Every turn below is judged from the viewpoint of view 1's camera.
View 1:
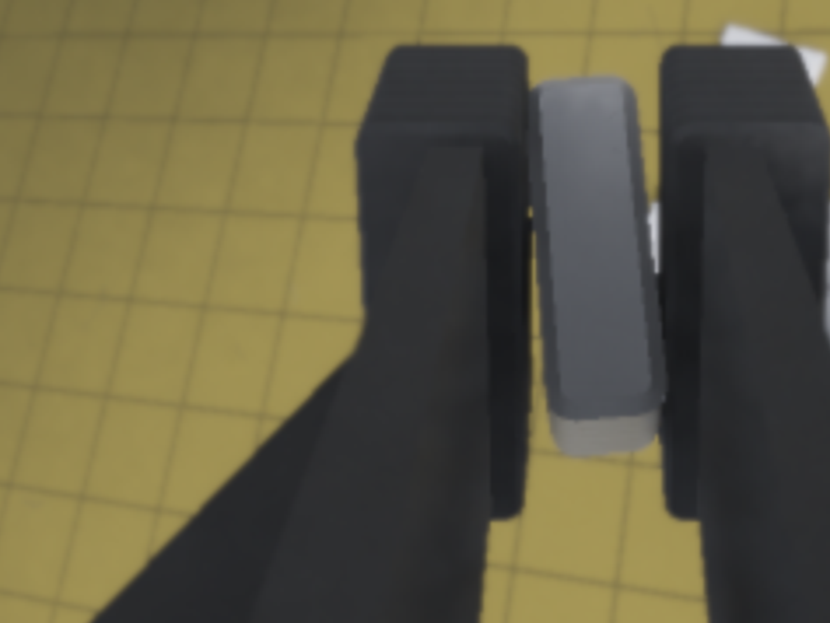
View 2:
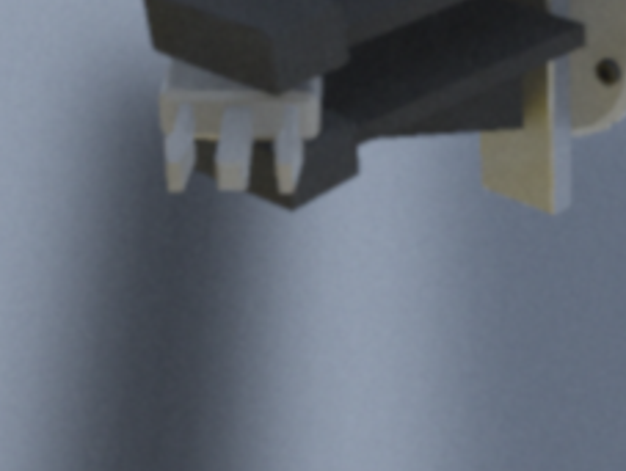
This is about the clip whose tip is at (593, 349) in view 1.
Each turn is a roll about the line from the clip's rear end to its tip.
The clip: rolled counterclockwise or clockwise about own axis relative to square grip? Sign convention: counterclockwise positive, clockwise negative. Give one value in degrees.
5
